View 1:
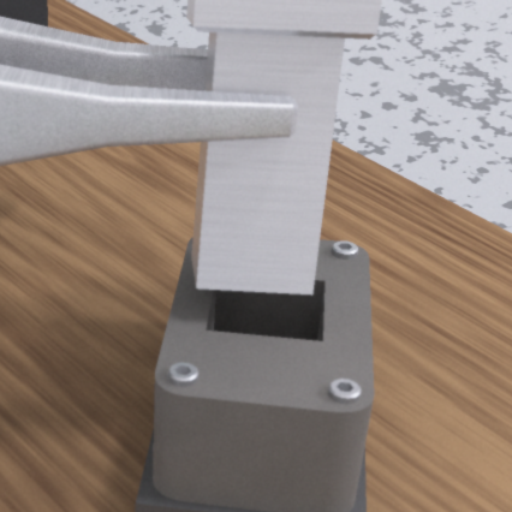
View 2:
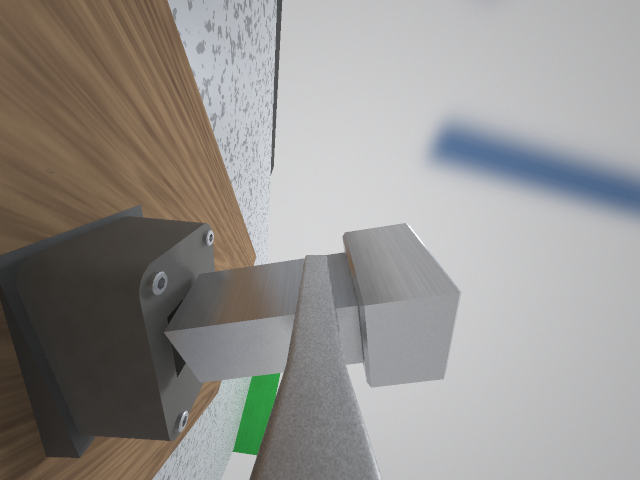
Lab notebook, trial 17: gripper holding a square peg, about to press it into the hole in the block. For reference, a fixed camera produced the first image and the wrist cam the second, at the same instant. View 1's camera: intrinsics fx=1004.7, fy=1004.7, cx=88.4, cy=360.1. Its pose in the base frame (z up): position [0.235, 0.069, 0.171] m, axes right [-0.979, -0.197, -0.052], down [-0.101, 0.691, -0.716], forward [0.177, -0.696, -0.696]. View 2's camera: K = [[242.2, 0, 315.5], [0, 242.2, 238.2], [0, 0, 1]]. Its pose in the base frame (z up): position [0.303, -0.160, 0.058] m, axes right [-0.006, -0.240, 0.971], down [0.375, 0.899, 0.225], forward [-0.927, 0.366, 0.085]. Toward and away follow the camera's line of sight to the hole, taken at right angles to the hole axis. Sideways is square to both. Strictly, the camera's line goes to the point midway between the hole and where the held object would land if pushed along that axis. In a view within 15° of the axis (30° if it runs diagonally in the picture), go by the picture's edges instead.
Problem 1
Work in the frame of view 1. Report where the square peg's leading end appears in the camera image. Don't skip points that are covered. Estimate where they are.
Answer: (248, 275)
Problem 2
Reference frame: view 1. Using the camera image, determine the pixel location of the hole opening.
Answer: (267, 304)
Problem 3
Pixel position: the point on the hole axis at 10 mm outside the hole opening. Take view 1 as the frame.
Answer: (271, 263)
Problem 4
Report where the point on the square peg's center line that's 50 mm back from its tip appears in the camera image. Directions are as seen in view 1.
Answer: (274, 26)
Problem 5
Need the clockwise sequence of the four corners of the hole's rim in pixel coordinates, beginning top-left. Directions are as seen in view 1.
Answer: (217, 271), (325, 280), (323, 341), (205, 330)
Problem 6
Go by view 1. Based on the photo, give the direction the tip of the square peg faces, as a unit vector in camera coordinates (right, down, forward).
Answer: [-0.04, 0.93, 0.37]
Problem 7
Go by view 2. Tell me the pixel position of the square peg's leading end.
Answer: (199, 325)
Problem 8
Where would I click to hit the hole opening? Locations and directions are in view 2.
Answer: (191, 321)
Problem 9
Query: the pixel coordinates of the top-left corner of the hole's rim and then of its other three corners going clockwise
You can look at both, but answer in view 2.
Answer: (203, 274), (208, 324), (177, 377), (167, 317)
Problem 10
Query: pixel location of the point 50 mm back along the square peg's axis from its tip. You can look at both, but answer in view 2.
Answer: (356, 303)
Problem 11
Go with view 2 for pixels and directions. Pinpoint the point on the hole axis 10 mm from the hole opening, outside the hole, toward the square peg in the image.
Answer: (221, 324)
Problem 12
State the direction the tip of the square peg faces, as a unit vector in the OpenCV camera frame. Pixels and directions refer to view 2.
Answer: [-0.99, 0.15, 0.06]
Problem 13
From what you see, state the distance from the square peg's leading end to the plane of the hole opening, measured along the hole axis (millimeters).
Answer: 5 mm
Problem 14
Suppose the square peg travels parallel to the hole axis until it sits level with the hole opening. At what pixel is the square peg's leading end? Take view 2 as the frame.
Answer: (183, 324)
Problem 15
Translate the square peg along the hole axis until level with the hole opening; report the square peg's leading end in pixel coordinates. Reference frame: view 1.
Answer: (247, 295)
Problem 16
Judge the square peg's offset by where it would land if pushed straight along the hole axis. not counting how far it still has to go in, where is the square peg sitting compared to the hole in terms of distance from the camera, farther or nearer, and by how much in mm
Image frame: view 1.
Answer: farther, 3 mm
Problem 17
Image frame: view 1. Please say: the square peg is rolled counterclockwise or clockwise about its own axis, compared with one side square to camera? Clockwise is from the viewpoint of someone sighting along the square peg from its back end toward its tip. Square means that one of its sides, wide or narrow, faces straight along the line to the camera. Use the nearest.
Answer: Counterclockwise
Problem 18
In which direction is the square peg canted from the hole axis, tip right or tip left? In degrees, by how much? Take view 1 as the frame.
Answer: Left, 1°
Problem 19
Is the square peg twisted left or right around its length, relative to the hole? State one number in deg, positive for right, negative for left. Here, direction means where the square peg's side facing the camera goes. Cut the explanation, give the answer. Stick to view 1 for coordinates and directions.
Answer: +8
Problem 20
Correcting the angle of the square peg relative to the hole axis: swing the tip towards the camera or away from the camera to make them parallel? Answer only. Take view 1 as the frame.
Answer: Away
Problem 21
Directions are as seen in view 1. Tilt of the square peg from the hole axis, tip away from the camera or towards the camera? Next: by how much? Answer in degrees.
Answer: Towards, 15°
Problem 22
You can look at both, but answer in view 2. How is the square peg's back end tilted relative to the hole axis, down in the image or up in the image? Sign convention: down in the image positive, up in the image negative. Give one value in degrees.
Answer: -11
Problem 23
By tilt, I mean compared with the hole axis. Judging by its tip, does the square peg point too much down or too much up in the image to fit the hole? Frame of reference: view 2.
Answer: down
